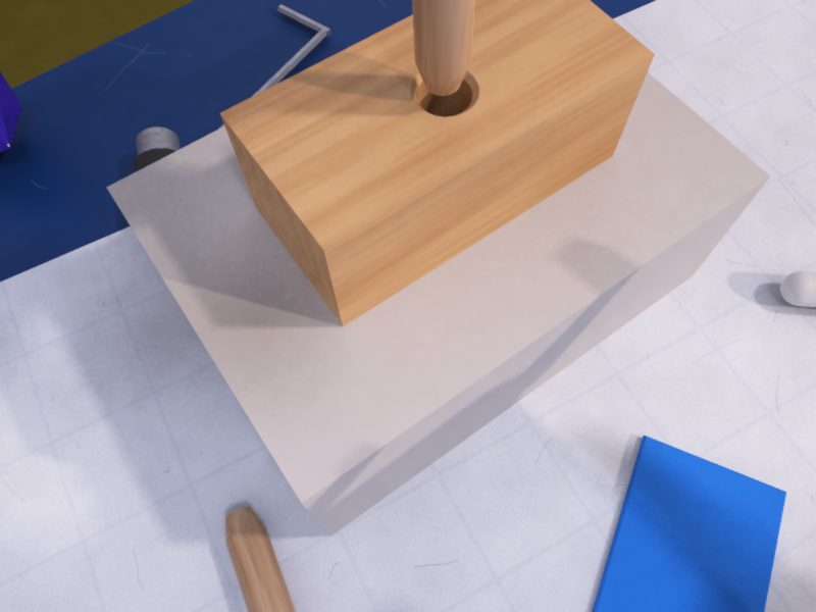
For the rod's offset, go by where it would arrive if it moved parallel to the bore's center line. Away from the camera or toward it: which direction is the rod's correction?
Away from the camera.
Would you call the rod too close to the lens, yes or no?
Yes
